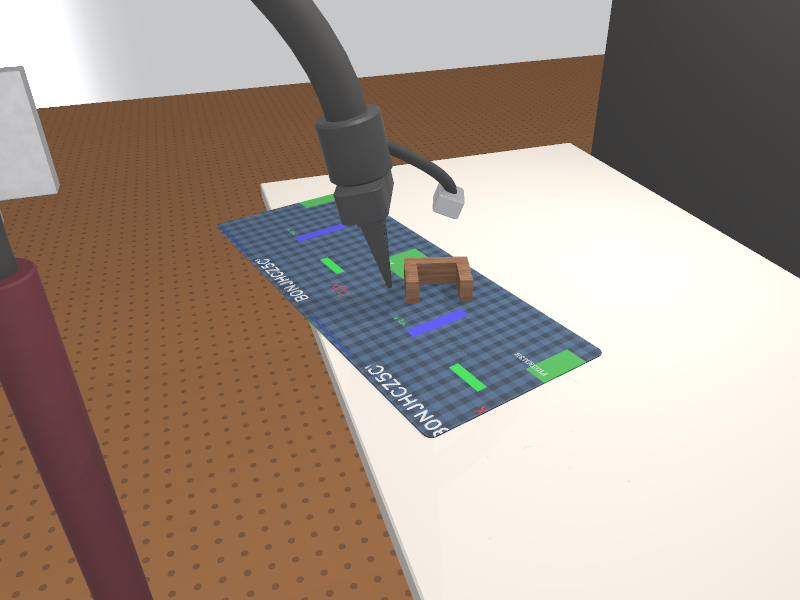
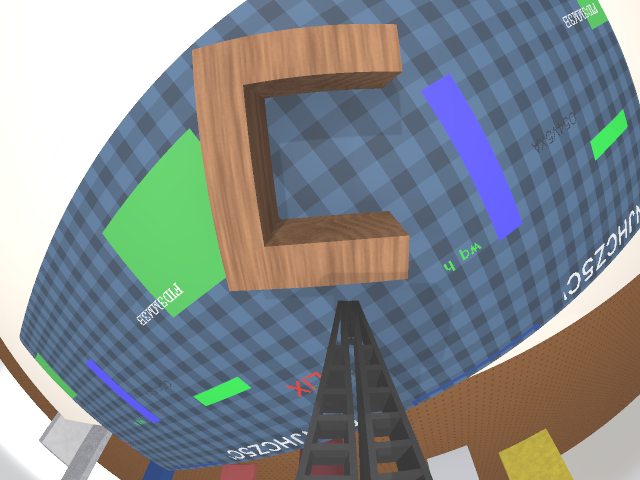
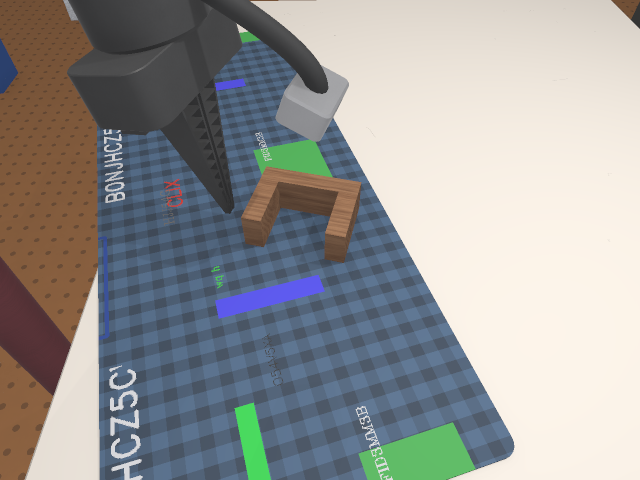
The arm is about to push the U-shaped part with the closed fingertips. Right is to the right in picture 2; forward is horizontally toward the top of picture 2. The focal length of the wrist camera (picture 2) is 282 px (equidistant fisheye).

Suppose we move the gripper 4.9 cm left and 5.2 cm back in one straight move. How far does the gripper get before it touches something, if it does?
All the way
